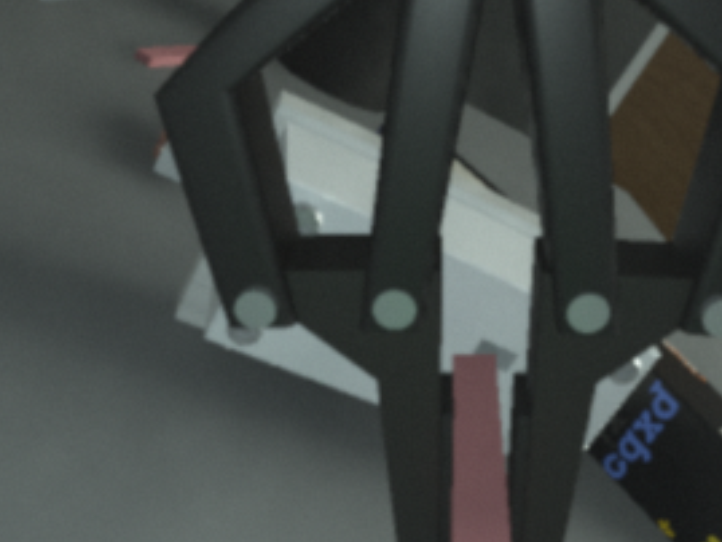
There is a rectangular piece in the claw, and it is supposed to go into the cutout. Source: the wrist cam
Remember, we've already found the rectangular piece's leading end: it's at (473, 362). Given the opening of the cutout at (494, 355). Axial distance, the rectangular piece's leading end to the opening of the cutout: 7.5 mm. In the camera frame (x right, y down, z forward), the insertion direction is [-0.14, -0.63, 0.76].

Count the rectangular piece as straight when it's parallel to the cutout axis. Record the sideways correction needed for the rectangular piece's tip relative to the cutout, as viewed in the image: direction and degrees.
Left, 7.2°
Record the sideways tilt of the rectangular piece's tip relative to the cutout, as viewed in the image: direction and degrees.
Right, 7.2°
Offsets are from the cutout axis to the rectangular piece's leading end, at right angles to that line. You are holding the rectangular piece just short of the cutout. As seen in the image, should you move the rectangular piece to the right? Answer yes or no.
Yes
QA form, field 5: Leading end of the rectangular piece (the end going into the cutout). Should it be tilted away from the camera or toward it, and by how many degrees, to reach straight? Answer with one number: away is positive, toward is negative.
-6.2°
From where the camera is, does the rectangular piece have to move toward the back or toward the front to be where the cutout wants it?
back
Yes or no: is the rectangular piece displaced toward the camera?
Yes
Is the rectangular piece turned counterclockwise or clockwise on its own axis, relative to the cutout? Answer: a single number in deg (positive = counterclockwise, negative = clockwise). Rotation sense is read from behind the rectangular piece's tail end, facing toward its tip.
30.0
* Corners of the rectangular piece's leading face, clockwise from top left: (455, 355), (492, 355), (492, 369), (455, 369)
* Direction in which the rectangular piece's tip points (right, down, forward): [0.01, -0.58, 0.81]
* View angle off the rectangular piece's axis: 29.7 degrees
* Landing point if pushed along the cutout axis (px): (466, 339)
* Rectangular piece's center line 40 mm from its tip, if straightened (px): (522, 520)
